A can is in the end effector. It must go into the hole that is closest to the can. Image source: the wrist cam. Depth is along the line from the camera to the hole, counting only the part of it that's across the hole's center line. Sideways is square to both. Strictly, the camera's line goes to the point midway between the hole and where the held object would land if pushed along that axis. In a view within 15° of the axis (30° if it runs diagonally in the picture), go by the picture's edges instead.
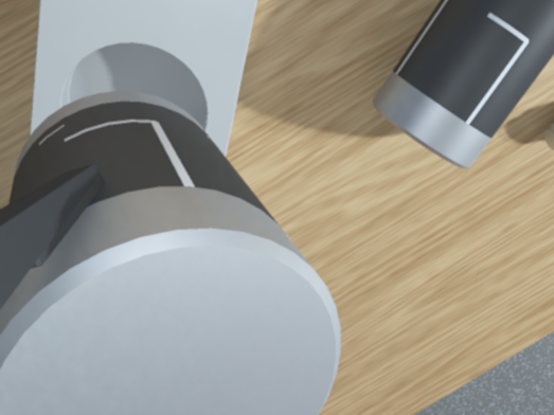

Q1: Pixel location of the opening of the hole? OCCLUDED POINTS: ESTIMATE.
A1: (136, 112)
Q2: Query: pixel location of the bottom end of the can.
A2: (123, 183)
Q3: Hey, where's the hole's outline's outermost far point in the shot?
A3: (117, 172)
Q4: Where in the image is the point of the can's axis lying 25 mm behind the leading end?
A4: (132, 215)
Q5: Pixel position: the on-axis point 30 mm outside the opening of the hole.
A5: (128, 134)
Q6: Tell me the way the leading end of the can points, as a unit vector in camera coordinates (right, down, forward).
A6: [-0.42, -0.33, 0.85]
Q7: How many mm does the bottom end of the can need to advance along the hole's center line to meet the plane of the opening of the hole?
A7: 83.7 mm
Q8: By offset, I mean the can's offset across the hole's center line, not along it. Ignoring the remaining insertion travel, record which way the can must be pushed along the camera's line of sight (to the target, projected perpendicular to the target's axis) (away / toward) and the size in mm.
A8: Away, 4.5 mm
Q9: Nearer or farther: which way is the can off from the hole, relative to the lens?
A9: Nearer
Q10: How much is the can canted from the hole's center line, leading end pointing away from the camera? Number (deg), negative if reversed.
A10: 7
